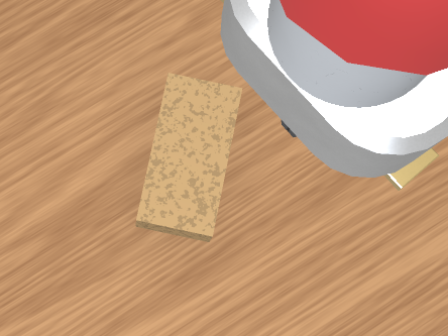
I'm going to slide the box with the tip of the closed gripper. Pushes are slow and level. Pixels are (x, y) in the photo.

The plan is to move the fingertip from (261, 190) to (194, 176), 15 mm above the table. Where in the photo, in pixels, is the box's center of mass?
(188, 157)

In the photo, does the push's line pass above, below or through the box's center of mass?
Below it

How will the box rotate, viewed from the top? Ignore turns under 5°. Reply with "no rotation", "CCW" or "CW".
CW
